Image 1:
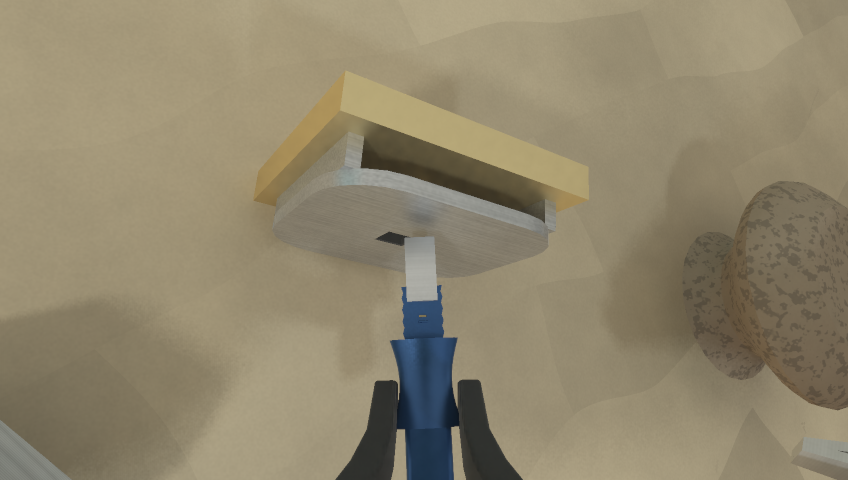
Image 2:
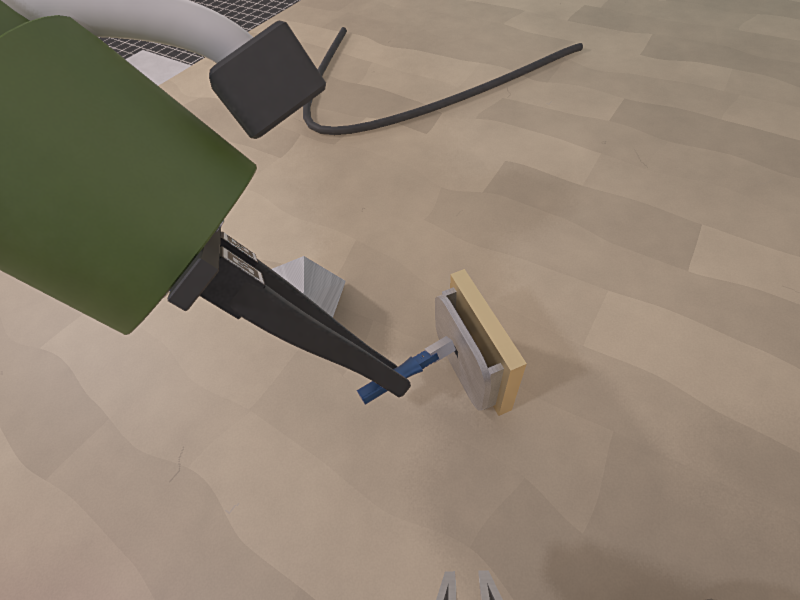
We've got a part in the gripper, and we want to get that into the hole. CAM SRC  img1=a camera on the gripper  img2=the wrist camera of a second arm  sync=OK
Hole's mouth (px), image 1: [395, 239]
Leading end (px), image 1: [419, 240]
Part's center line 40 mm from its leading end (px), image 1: [429, 450]
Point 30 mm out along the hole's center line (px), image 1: [382, 382]
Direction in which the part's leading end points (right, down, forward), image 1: [-0.05, -0.97, 0.22]
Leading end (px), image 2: [451, 342]
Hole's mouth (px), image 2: [455, 349]
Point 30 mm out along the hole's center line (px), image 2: [398, 372]
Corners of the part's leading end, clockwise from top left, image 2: [446, 335], [452, 340], [456, 350], [450, 345]
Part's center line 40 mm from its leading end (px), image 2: [378, 386]
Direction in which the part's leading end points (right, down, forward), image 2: [0.85, -0.47, 0.24]
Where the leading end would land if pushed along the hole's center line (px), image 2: [455, 341]
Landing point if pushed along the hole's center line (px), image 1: [420, 228]
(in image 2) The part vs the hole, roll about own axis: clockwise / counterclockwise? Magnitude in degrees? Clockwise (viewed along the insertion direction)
Counterclockwise, 30.7 degrees
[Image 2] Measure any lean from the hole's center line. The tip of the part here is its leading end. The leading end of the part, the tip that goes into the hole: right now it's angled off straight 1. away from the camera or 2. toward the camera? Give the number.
1
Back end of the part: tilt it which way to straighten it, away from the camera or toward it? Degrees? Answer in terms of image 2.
Away from the camera, 2.7°
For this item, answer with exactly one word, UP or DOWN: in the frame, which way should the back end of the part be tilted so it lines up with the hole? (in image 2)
UP
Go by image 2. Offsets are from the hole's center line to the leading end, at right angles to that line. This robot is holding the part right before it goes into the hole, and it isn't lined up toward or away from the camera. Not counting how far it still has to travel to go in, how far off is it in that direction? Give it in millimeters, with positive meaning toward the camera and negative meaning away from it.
+8.6 mm
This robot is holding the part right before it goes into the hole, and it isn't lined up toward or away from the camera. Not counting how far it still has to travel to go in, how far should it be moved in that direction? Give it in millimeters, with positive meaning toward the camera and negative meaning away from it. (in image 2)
-8.6 mm
